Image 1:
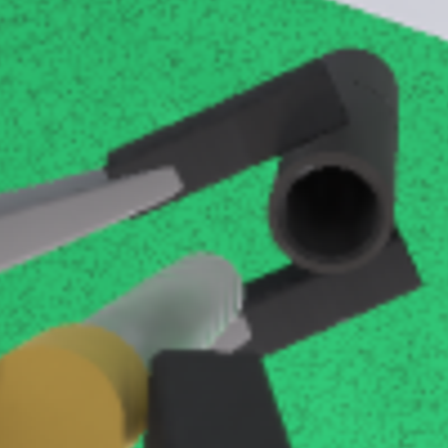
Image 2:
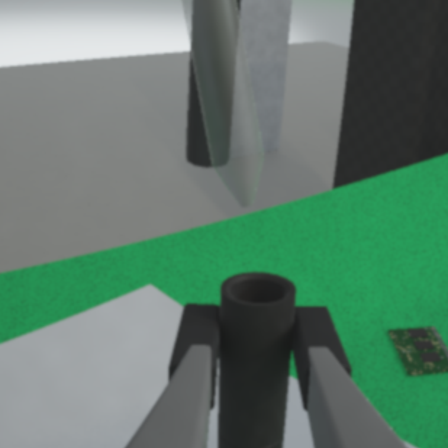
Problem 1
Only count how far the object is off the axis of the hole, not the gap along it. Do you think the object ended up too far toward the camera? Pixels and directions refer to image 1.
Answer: No

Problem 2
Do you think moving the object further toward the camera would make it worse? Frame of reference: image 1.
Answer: No

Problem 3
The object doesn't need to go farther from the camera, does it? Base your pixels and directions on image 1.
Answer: No, it doesn't.

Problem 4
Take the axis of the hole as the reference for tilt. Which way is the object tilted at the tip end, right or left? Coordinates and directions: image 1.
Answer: Right

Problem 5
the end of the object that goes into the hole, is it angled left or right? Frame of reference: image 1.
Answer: right

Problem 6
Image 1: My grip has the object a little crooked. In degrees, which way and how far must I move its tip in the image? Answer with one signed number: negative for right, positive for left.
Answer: 4.2°

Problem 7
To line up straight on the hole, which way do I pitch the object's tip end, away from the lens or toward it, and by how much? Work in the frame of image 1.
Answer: Toward the lens, 11.6°

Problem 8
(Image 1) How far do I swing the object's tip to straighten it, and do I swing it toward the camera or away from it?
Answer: 11.6°, toward the camera

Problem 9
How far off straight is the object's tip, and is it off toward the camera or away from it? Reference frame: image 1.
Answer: 11.6°, away from the camera

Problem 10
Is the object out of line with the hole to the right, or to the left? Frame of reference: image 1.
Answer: left

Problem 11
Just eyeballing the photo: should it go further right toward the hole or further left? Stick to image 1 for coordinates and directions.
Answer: It should go further right.
